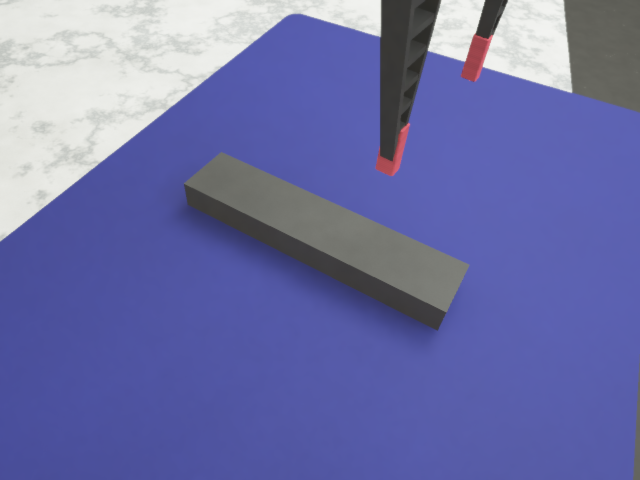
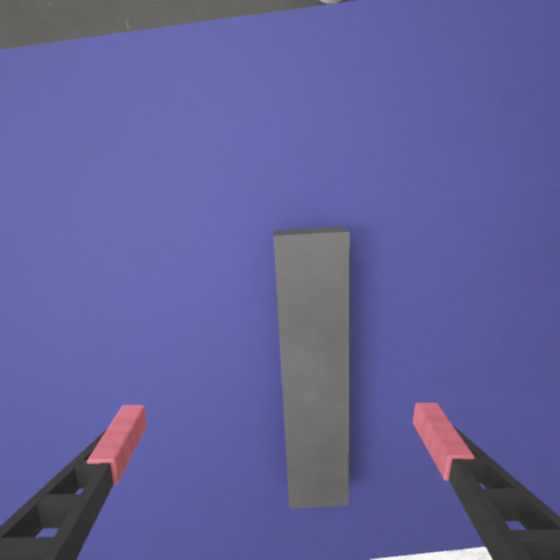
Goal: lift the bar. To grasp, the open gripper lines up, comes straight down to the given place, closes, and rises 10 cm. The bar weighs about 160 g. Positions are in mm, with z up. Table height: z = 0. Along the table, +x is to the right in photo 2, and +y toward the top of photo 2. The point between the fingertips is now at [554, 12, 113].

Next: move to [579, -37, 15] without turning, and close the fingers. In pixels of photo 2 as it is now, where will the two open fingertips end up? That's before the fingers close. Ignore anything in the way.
[242, 382] and [388, 381]

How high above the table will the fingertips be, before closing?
15 mm

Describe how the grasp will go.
It's held firmly, and lifts cleanly.
